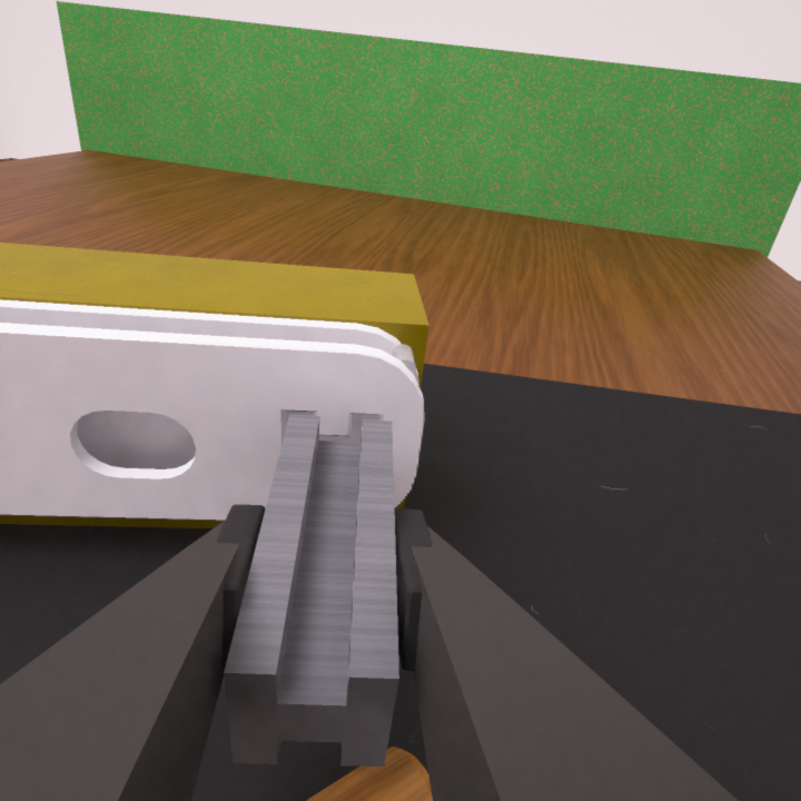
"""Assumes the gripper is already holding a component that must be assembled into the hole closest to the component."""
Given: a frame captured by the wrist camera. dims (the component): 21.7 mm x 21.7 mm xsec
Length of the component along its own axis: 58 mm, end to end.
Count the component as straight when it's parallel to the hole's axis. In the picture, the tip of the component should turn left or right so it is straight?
left

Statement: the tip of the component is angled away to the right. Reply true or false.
true

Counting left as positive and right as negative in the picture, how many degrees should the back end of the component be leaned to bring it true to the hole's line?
-3°

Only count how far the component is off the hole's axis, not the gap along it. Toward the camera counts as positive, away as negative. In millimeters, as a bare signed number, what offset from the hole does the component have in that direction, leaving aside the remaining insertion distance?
4.9

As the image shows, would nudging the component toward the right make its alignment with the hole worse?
Yes

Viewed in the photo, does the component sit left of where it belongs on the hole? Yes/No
No

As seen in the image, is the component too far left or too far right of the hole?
Too far right
